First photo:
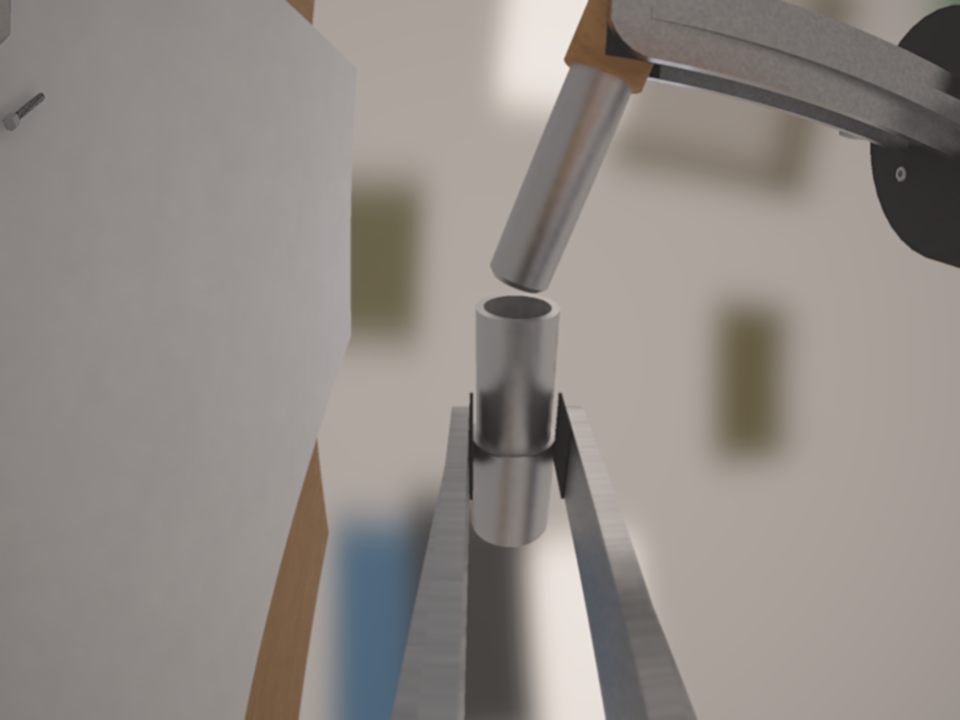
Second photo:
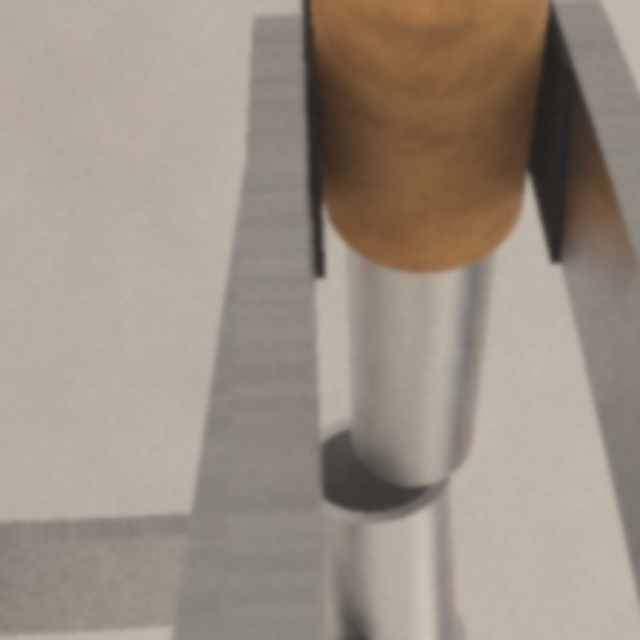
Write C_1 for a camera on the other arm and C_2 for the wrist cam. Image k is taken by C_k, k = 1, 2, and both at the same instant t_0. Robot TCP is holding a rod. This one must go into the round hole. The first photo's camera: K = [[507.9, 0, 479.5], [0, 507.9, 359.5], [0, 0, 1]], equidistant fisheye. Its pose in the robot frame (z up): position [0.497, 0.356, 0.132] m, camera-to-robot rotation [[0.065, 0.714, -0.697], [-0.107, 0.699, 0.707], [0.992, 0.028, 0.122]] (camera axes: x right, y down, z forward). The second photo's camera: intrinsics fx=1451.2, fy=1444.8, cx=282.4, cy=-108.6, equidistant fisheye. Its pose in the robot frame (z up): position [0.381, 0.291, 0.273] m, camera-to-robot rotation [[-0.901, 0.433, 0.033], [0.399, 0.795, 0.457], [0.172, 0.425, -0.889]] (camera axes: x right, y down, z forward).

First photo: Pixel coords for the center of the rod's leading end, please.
(516, 282)
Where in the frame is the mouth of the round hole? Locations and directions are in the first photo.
(517, 306)
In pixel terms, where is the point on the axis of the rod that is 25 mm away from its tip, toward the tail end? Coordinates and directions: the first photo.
(556, 185)
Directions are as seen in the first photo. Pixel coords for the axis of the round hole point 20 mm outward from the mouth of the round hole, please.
(519, 221)
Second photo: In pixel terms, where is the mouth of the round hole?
(372, 467)
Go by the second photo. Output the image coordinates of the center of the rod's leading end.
(412, 437)
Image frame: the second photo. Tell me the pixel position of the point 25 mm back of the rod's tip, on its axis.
(417, 337)
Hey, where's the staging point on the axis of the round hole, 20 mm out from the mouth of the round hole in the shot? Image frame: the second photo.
(363, 346)
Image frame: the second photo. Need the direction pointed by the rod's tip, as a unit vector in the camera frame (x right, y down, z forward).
[0.05, 0.74, 0.67]
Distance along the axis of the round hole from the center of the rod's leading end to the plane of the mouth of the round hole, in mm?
4.2 mm
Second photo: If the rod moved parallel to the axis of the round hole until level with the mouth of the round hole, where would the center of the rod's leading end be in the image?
(413, 461)
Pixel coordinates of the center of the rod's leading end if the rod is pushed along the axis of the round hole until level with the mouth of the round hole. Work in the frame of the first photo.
(516, 299)
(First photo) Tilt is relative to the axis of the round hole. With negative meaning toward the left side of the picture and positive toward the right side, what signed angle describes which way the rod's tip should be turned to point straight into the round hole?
+20.5°
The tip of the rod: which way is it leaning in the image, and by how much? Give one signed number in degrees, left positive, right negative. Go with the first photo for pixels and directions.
20.5°
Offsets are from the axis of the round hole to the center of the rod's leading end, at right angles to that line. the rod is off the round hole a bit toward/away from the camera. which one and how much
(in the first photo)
away, 5.1 mm
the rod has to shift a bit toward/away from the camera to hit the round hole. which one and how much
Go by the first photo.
toward, 5.1 mm
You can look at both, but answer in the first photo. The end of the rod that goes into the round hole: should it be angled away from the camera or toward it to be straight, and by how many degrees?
Away from the camera, 2.0°
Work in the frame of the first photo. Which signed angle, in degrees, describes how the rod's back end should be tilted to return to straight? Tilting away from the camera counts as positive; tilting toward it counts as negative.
-2.0°
